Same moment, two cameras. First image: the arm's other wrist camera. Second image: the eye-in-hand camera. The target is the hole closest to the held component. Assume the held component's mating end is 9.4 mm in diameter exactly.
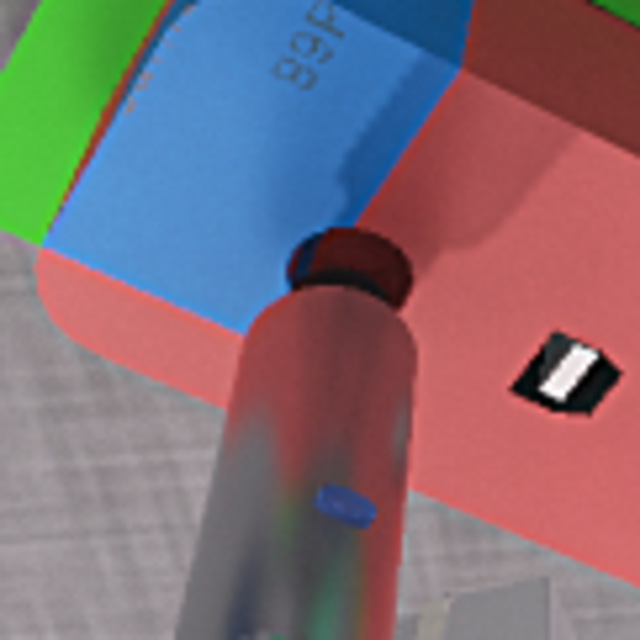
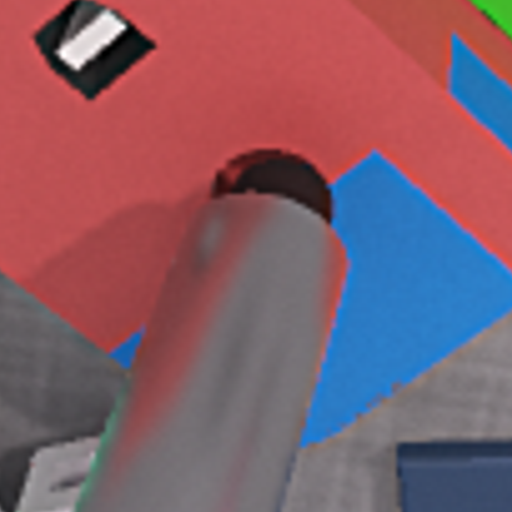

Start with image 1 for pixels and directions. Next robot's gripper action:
Tilt the held component's back end 2° left and 9° away from the camera, pivoting on its leading end. Shift the held component 0.0023 m toward the camera. Then slide it straight in.
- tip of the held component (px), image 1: (337, 311)
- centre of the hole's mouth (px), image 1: (350, 277)
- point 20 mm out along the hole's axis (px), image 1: (311, 442)
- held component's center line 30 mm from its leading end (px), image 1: (302, 534)
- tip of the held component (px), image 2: (284, 197)
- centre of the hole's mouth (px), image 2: (270, 199)
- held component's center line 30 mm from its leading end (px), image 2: (197, 457)
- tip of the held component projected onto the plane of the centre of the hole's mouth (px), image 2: (286, 184)
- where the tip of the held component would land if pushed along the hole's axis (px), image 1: (340, 296)
